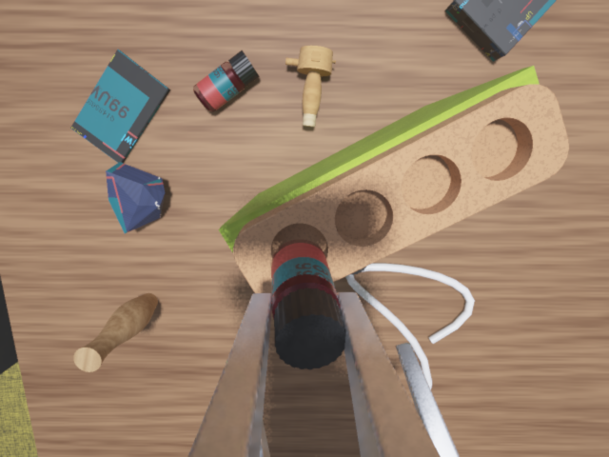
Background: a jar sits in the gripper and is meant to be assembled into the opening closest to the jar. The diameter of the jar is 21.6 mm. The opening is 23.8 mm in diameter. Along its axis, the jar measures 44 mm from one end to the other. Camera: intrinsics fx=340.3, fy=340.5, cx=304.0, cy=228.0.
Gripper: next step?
Tilt the jar's tail end 4° left and 9° to the near side, pivoting on its leading end. Shift the jar 2.0 mm to the near side. Then slide it straight in.
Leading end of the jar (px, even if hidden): [298, 261]
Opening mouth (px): [299, 250]
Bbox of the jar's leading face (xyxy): [276, 241, 320, 279]
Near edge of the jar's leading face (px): [298, 241]
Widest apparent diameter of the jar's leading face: 44 px
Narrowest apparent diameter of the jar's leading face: 38 px
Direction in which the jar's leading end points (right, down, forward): [-0.10, -0.43, 0.90]
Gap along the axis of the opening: 6.2 mm
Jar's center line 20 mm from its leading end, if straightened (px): [299, 283]
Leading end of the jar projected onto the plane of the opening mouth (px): [298, 255]
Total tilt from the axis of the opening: 10°
